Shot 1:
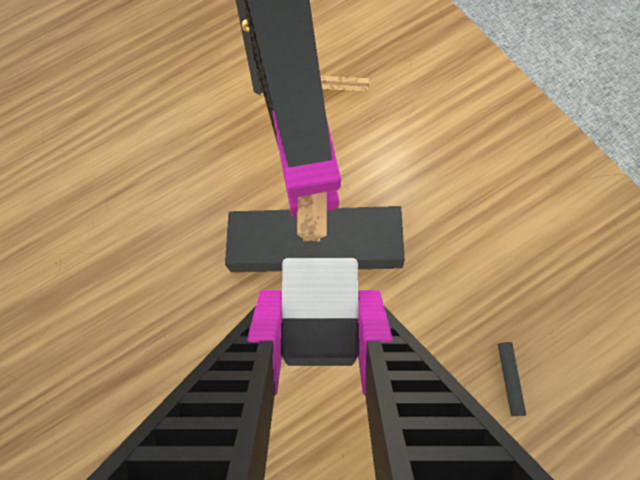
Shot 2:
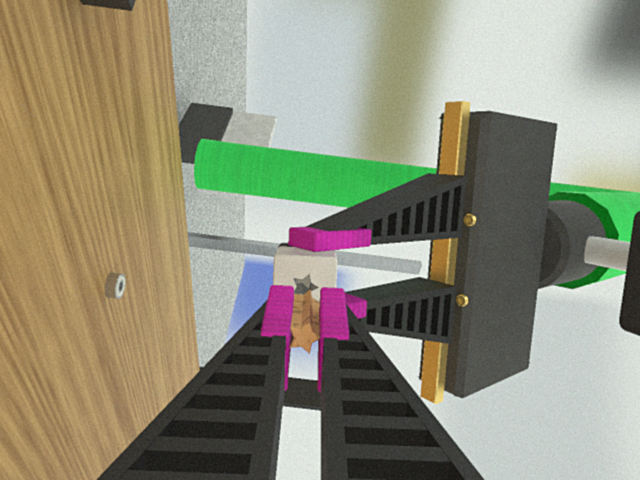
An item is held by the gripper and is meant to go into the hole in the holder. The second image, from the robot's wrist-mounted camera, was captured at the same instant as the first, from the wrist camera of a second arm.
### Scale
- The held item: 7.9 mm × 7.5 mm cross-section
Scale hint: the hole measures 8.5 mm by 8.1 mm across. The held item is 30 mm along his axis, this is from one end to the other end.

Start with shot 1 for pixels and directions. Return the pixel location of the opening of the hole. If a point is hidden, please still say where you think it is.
(320, 269)
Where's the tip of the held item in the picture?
(311, 238)
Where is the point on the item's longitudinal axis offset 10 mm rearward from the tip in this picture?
(312, 204)
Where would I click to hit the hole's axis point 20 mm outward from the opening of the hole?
(320, 201)
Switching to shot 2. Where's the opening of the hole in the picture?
(304, 286)
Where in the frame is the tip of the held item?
(306, 301)
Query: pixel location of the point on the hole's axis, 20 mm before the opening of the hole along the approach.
(303, 305)
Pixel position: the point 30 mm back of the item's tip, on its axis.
(304, 337)
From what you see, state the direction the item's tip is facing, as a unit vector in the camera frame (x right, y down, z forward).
[-0.01, -0.15, 0.99]
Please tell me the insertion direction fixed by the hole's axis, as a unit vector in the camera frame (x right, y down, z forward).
[-0.01, -0.15, 0.99]
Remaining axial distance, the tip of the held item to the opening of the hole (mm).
8.6 mm
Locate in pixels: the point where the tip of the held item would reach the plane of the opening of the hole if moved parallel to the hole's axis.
(306, 294)
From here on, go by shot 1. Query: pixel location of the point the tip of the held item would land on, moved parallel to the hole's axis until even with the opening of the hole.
(311, 268)
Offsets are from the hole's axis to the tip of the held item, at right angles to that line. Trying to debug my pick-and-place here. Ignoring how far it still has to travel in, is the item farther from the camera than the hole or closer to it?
Closer
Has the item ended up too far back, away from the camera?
No
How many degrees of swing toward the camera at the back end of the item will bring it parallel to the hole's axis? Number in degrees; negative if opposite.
0
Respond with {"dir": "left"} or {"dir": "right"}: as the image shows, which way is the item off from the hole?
{"dir": "left"}
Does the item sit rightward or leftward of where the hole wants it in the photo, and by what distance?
Leftward, 2.2 mm
